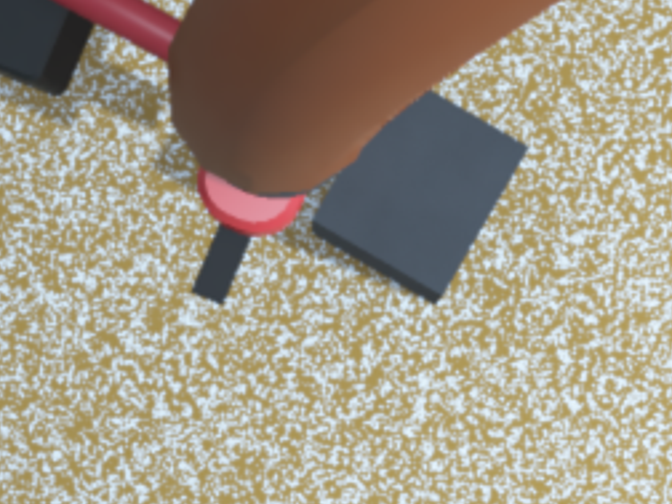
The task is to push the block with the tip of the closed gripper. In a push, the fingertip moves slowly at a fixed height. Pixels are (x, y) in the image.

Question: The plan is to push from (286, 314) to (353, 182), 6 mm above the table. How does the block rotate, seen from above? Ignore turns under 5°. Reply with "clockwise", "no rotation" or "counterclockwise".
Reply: clockwise
